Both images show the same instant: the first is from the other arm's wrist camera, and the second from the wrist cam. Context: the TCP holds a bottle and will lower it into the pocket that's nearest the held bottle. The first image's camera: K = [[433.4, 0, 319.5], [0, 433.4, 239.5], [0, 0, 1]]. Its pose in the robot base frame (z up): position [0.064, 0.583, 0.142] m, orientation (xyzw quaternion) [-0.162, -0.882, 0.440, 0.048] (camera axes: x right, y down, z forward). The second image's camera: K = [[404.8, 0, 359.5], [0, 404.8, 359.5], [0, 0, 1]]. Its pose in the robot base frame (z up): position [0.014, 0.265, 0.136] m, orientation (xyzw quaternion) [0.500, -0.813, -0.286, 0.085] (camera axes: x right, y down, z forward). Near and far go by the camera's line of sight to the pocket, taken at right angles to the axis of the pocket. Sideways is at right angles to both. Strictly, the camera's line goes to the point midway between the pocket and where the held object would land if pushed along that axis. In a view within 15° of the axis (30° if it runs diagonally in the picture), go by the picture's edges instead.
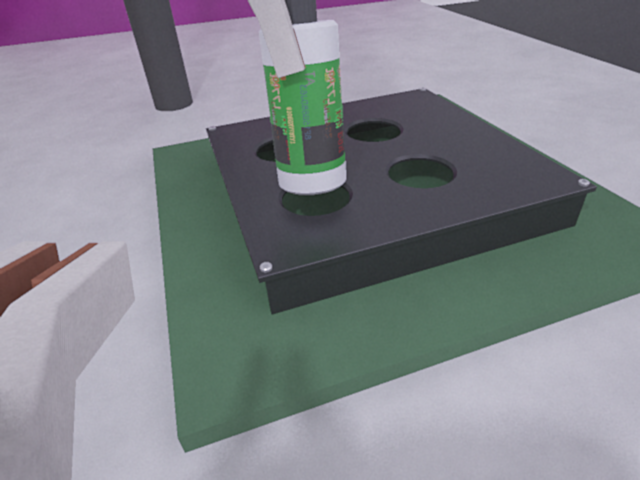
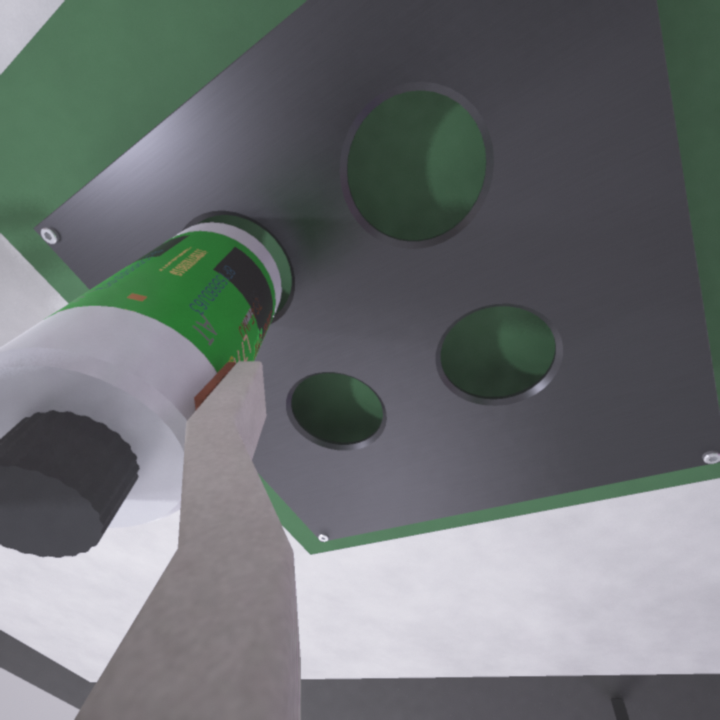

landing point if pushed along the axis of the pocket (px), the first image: (313, 194)
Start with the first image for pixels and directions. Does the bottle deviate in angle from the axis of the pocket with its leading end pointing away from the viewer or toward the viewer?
toward
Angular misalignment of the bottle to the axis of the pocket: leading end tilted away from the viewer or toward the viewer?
toward
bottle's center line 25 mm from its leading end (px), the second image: (201, 308)
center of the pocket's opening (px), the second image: (234, 274)
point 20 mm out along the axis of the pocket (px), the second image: (211, 296)
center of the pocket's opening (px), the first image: (315, 194)
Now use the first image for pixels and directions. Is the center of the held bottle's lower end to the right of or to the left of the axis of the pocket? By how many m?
0.0012 m left
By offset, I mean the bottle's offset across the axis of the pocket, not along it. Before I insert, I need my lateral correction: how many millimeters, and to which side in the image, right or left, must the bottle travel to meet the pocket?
1.2 mm, right
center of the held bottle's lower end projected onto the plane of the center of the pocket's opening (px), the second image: (234, 271)
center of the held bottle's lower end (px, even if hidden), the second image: (224, 280)
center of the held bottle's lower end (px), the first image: (312, 182)
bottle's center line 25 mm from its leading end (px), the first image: (309, 143)
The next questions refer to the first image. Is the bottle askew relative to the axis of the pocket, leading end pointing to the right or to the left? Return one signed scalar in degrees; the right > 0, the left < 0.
0.9
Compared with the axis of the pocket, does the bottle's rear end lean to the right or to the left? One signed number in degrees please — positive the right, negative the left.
-0.9
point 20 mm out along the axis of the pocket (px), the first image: (313, 166)
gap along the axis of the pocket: 0.0088 m
